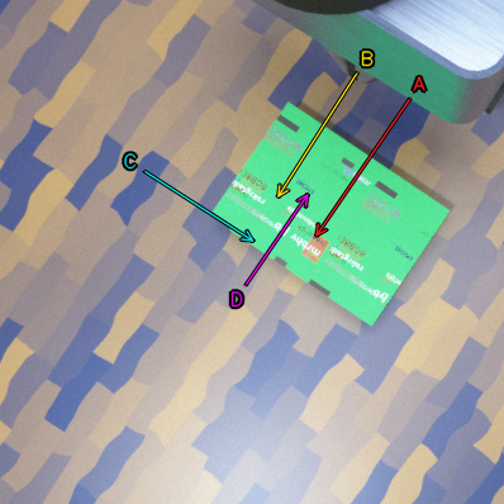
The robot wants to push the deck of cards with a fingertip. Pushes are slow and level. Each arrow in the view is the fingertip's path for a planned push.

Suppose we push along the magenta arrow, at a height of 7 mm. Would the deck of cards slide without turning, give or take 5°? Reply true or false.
false
